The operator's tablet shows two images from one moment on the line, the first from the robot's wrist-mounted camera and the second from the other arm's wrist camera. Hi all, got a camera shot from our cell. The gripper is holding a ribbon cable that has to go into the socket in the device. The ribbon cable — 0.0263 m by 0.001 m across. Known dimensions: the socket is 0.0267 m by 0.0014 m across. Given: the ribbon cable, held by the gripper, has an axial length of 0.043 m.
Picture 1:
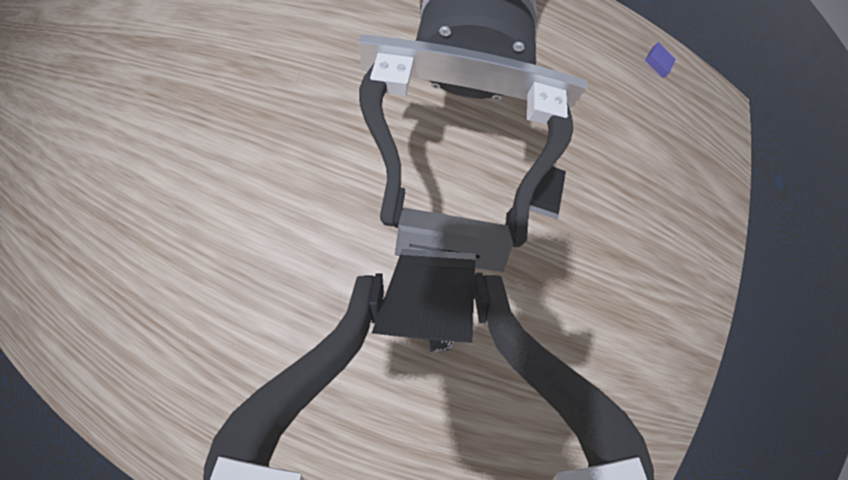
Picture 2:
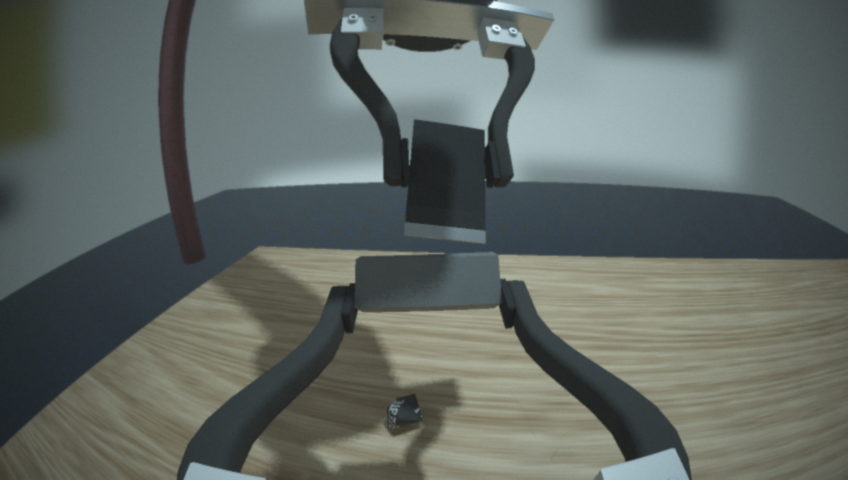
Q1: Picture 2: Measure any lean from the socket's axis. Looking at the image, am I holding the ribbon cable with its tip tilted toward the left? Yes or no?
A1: Yes
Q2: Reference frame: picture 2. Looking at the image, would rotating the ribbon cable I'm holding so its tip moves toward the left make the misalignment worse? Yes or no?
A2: Yes
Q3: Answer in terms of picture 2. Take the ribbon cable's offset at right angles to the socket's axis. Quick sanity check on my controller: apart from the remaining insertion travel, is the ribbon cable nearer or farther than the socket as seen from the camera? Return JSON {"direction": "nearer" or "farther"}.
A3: {"direction": "nearer"}
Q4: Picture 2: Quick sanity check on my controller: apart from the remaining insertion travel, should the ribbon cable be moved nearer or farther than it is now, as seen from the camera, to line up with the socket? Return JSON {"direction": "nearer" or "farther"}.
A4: {"direction": "farther"}
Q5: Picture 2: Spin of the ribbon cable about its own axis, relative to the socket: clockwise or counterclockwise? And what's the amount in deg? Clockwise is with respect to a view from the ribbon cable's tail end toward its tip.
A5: 10° counterclockwise
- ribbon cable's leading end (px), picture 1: (438,252)
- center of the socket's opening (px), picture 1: (445,251)
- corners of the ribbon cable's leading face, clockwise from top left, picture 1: (402,248), (475,253), (475,255), (402,251)
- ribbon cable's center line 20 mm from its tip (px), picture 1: (431,285)
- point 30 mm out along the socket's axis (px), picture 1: (444,305)
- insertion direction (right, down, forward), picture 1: [0.05, -0.52, 0.85]
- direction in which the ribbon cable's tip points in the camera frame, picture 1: [0.14, -0.48, 0.87]
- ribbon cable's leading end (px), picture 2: (445,239)
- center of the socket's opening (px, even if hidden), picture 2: (436,258)
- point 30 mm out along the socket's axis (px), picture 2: (433,175)
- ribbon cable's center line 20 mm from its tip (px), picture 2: (447,181)
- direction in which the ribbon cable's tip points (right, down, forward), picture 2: [-0.06, 0.96, -0.27]
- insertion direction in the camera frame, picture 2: [0.03, 0.95, -0.30]
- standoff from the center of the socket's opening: 5.6 mm
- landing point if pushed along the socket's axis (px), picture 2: (446,256)
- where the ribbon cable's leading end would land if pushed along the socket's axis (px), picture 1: (438,243)
